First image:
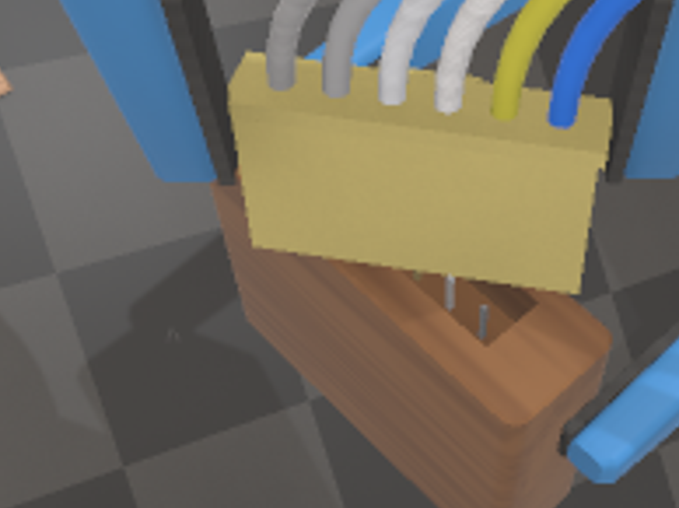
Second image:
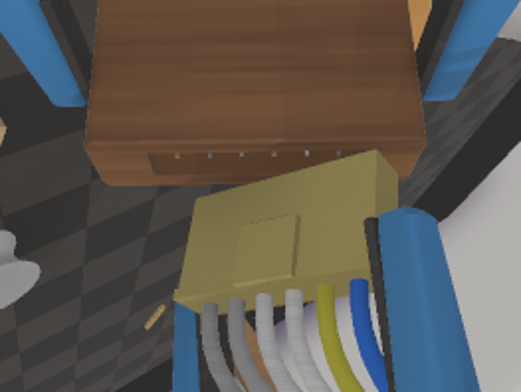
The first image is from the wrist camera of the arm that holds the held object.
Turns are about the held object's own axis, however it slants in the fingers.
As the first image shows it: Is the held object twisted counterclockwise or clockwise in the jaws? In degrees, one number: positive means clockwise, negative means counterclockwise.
12.1
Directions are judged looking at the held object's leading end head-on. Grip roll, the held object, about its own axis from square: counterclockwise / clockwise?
counterclockwise
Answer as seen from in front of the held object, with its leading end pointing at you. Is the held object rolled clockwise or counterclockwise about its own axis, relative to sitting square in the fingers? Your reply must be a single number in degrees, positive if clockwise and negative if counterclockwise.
-12.1
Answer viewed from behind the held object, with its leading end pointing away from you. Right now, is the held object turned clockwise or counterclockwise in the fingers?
clockwise
